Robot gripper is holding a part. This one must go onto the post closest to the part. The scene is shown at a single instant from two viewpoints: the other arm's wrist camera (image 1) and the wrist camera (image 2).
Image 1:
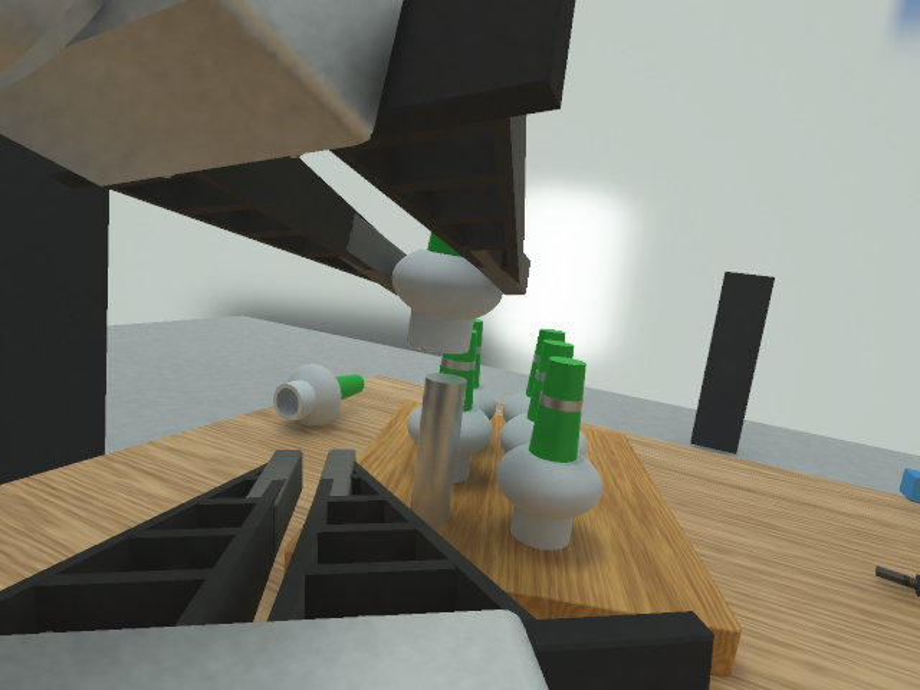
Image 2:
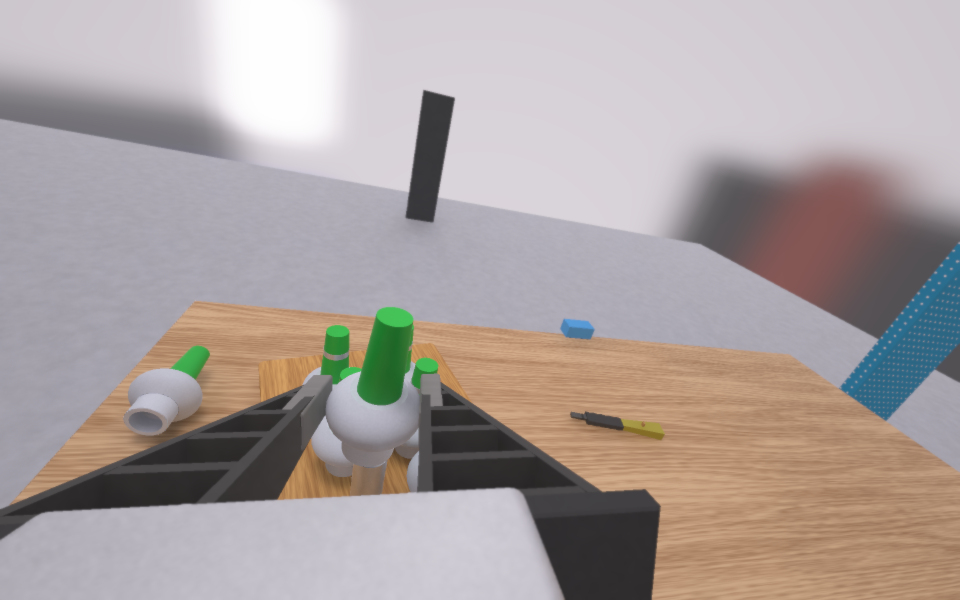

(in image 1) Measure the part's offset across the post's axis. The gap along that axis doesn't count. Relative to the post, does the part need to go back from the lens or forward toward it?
Back from the lens, 4.0 mm.
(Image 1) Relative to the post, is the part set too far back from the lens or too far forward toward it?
Too far forward toward the lens, 4.0 mm.
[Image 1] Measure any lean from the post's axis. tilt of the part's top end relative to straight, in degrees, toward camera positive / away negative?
+2°
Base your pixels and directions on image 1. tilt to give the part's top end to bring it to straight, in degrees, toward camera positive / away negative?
-2°
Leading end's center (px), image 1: (437, 346)
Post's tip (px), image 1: (446, 378)
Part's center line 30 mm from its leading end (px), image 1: (452, 254)
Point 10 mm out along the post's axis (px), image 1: (449, 349)
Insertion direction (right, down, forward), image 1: [-0.12, 0.98, 0.16]
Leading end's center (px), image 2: (368, 445)
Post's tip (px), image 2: (371, 454)
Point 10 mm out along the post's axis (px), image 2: (373, 437)
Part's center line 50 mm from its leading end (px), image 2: (389, 345)
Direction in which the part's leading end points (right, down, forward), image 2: [-0.27, 0.86, 0.44]
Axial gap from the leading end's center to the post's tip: 11.3 mm
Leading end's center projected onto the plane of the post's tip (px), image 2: (365, 464)
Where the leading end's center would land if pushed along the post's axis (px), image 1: (433, 379)
